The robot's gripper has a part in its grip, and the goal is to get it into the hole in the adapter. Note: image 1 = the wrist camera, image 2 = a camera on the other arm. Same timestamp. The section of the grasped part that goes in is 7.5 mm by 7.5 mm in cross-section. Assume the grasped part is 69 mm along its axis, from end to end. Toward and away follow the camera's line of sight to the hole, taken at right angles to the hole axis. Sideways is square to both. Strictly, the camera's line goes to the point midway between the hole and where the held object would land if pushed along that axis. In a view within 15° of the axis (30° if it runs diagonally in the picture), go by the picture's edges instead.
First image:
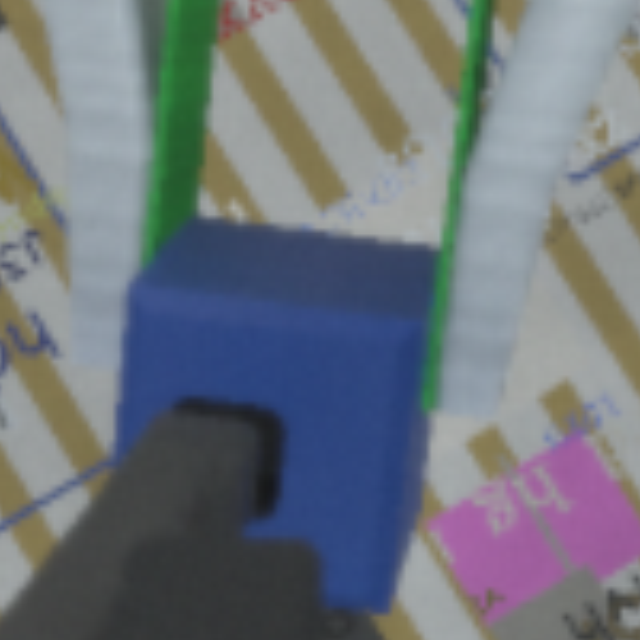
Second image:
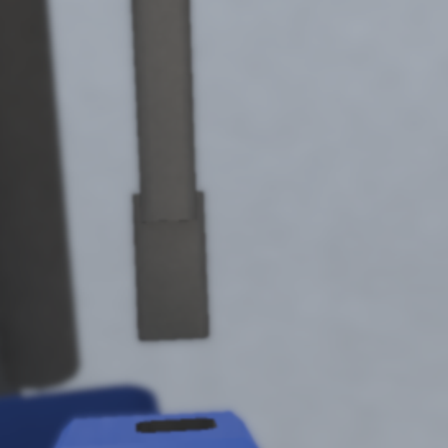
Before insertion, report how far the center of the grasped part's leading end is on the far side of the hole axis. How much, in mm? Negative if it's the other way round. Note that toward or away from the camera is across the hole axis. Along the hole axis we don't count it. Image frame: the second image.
-2
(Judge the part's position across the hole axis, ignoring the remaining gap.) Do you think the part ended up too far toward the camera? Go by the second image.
Yes
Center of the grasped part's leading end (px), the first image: (201, 469)
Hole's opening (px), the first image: (222, 460)
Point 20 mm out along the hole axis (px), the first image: (171, 544)
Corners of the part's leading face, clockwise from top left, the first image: (151, 406), (263, 422), (251, 530), (140, 514)
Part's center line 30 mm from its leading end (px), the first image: (111, 613)
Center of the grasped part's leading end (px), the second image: (173, 338)
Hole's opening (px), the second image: (175, 425)
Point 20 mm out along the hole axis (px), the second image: (168, 236)
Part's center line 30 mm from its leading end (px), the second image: (162, 51)
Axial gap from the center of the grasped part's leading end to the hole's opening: 9 mm
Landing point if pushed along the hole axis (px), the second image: (177, 428)
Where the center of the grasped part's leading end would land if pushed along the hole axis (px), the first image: (224, 433)
